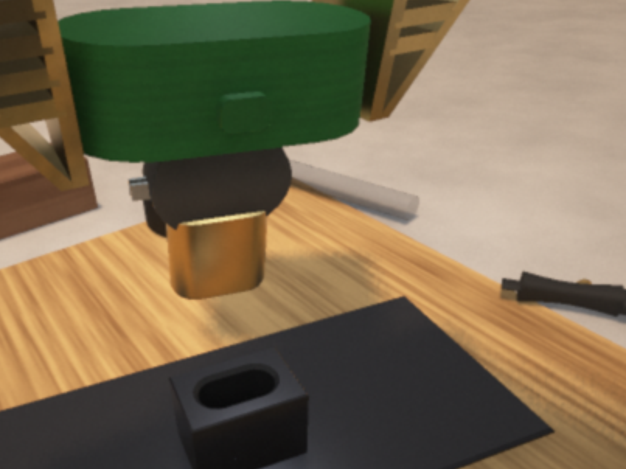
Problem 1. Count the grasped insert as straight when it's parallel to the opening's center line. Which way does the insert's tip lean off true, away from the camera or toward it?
Away
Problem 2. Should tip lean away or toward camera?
toward
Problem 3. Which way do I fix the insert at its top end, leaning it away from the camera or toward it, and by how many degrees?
Away from the camera, 2°
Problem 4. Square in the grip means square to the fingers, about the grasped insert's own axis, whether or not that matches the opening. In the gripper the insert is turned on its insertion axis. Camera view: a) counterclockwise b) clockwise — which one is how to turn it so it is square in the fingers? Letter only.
a
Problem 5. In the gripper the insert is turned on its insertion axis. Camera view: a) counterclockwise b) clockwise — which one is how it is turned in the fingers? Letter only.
b
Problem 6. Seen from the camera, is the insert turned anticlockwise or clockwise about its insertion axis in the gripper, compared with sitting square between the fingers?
Clockwise
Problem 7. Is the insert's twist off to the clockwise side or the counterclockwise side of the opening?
clockwise
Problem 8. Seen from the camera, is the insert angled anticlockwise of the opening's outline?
No
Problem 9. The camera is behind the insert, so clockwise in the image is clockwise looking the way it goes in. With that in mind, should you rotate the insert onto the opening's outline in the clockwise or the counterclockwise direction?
Rotate it in the counterclockwise direction.
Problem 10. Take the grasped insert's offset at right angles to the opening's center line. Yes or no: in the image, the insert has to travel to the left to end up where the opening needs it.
No
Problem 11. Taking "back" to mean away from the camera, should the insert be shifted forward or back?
back
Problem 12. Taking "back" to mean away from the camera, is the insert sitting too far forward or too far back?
too far forward
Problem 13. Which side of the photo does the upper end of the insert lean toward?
The right.
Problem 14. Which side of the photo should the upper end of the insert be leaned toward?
The left.
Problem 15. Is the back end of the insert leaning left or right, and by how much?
Right, 4°
